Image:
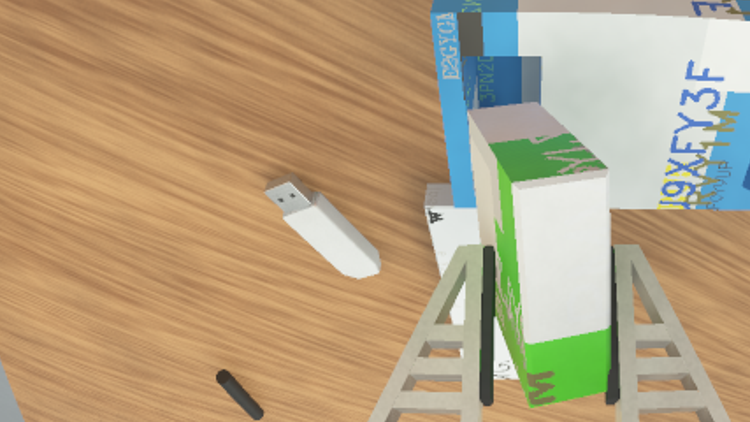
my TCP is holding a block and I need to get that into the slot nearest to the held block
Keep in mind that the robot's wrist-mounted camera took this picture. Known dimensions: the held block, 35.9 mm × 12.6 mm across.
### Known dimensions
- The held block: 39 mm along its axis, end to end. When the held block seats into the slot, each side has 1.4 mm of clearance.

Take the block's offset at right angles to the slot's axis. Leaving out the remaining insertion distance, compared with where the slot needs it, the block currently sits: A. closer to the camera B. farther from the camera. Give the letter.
A
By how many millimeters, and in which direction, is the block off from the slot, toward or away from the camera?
2 mm toward the camera
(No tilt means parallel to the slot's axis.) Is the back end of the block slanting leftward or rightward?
It slants rightward.
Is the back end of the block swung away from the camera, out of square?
No
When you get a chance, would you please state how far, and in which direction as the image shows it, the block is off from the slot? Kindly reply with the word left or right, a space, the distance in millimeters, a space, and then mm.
right 2 mm
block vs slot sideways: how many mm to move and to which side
2 mm, left
